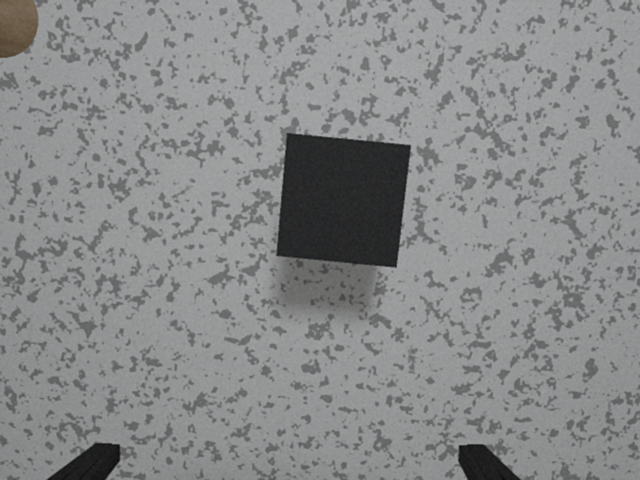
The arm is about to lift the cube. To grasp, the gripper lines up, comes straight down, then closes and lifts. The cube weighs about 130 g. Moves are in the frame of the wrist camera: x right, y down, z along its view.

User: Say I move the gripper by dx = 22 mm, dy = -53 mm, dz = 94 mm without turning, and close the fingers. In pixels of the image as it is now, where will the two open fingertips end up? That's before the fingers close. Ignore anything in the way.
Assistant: (254, 250) and (439, 249)

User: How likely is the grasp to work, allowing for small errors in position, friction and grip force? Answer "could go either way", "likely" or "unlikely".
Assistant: could go either way

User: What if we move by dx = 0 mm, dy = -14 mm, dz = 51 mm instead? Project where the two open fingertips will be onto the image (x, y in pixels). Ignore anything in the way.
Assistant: (182, 351) and (415, 351)
